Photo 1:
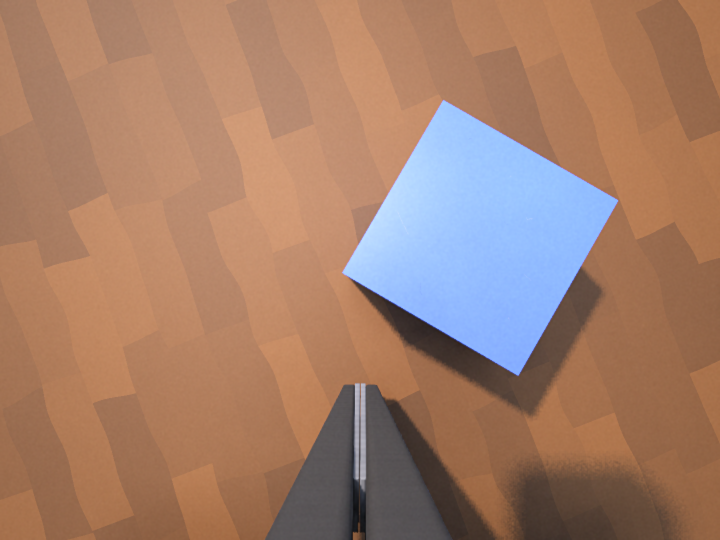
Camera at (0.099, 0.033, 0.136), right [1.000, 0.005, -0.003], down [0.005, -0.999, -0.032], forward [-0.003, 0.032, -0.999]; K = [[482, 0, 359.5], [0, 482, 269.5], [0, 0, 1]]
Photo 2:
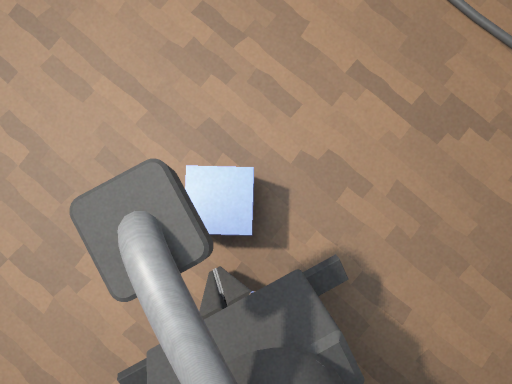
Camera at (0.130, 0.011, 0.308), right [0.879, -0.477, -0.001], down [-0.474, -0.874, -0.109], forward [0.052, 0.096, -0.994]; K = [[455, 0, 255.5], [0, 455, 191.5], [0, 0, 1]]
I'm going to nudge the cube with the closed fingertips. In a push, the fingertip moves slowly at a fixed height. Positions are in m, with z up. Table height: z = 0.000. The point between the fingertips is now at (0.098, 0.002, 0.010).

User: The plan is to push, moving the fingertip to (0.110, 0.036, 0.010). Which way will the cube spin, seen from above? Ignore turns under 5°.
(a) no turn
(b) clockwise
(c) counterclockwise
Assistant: b

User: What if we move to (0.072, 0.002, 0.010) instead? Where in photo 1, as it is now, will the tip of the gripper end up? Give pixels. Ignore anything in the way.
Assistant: (258, 407)
